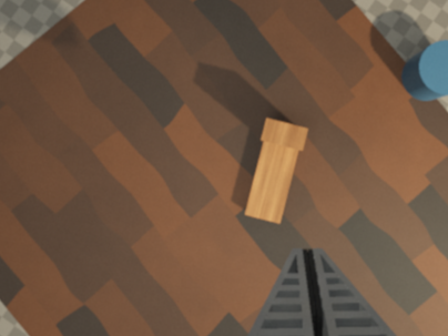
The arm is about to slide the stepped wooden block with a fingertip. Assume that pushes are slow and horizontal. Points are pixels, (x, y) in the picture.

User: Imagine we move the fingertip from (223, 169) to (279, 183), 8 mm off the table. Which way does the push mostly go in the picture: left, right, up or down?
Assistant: right

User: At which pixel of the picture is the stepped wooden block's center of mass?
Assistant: (278, 158)

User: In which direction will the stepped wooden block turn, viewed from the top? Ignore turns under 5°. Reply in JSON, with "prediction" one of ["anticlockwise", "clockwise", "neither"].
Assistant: {"prediction": "anticlockwise"}
